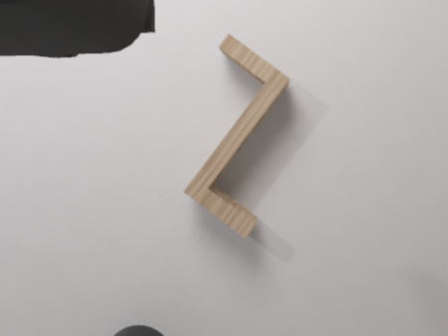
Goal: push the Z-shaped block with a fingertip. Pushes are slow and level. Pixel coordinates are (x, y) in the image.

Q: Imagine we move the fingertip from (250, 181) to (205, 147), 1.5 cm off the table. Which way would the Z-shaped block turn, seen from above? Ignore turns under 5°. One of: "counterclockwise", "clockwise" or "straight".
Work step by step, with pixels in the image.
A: In the image, it goes mostly left.
The center of mass is at (238, 135).
The push's line passes below the center of mass.
Pushing left, below the center of mass, turns it clockwise.
Answer: clockwise
